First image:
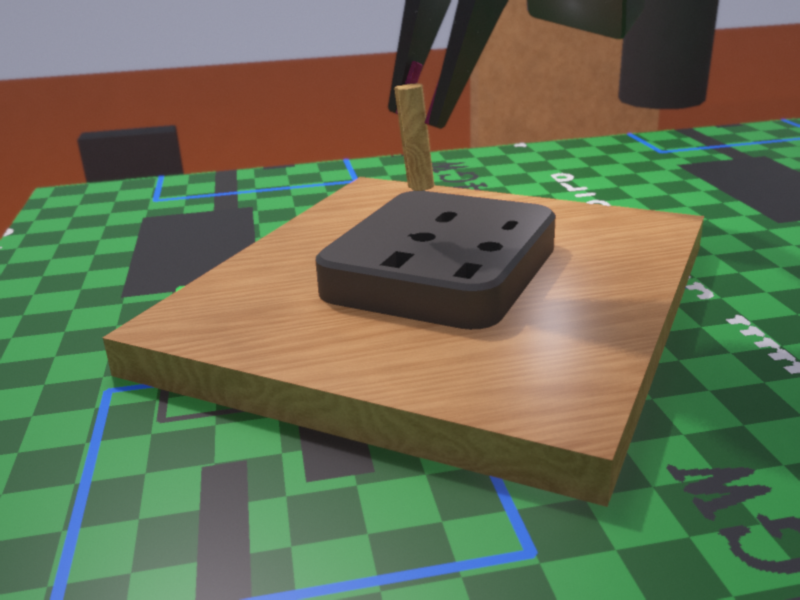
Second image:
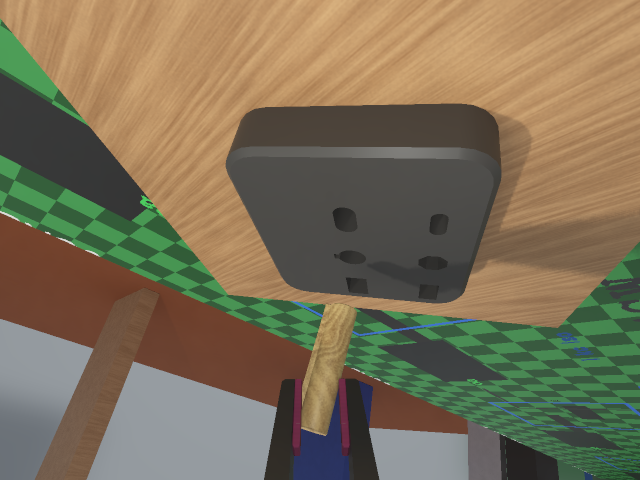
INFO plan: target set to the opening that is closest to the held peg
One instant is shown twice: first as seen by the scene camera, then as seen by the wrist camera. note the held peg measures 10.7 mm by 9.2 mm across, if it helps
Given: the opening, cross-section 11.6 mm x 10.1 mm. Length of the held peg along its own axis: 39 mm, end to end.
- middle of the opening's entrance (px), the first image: (423, 237)
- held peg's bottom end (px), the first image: (422, 187)
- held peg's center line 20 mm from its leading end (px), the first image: (416, 136)
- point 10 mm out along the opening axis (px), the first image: (422, 213)
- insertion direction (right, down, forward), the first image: [0.04, 0.89, 0.45]
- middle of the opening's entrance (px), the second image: (352, 257)
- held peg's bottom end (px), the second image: (343, 308)
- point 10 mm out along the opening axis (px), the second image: (348, 282)
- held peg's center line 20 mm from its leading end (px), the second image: (328, 367)
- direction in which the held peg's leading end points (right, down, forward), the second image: [0.28, -0.84, 0.47]
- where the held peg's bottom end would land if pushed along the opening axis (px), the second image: (351, 256)
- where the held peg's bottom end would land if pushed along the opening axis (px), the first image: (424, 236)

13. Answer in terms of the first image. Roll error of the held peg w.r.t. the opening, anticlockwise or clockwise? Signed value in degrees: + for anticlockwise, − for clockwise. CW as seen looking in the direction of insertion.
-7

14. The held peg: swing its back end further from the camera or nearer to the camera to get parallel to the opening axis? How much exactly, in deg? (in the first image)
nearer, 3 degrees

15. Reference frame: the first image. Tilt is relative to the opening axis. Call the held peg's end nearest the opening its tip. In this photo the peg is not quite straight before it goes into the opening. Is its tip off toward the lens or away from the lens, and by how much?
Toward the lens, 3°

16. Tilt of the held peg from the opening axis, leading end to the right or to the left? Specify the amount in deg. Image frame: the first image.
right, 6 degrees

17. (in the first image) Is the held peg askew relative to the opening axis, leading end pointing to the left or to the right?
right

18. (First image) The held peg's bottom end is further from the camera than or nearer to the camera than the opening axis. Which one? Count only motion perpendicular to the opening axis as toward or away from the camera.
further

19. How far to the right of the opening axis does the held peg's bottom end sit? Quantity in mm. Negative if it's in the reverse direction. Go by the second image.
-0.2

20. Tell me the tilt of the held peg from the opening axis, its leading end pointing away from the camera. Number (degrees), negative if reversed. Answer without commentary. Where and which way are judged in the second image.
-1
